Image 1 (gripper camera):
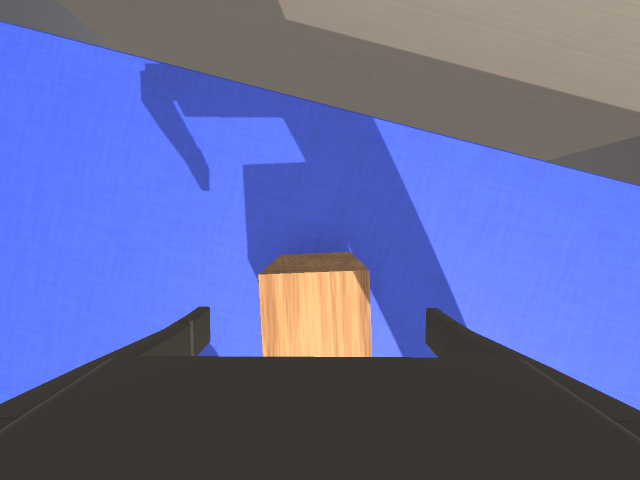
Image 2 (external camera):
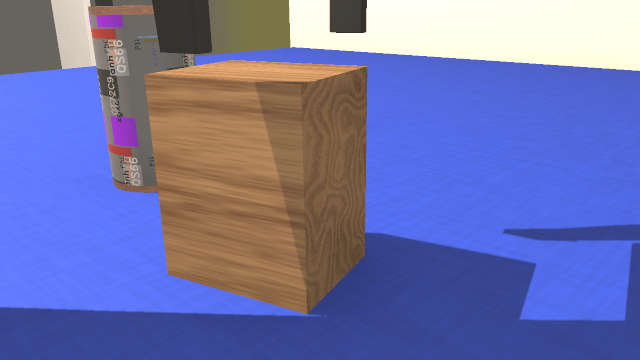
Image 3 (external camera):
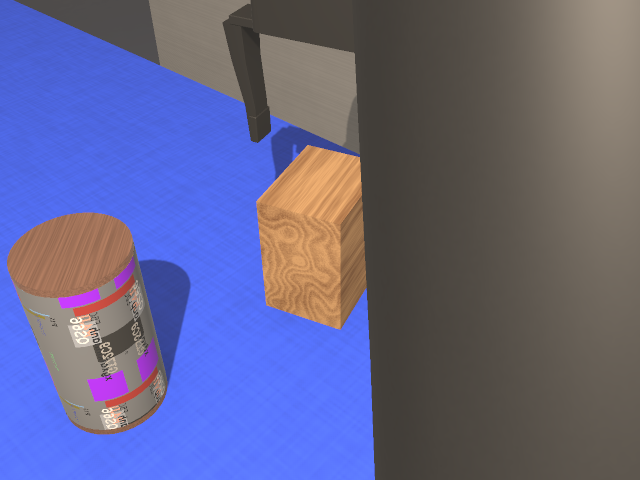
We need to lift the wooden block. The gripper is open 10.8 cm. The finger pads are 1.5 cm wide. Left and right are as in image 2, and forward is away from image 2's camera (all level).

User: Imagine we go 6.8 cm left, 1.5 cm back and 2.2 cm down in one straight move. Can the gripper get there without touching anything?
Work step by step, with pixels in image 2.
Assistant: Path of the gripper's tip: (283, 40) to (116, 100)
Height above the table: 10.8 cm to 8.6 cm
After 4.4 cm, a finger hits the wooden block at (248, 62).
Answer: No.
